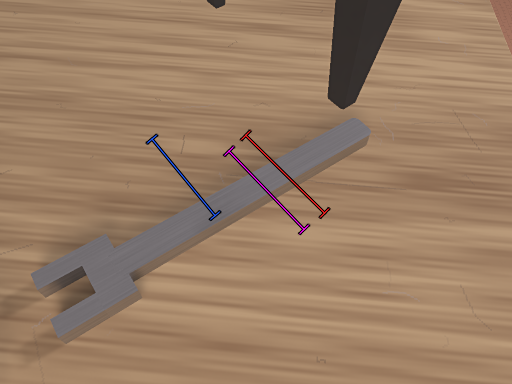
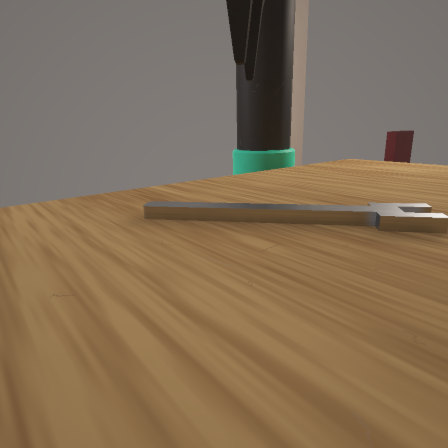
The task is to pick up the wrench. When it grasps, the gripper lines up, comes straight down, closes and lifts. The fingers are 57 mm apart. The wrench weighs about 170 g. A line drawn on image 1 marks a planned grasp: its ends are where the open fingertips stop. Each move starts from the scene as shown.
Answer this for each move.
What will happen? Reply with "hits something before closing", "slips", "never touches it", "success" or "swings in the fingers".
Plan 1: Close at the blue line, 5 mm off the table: hits something before closing
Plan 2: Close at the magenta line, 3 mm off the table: success
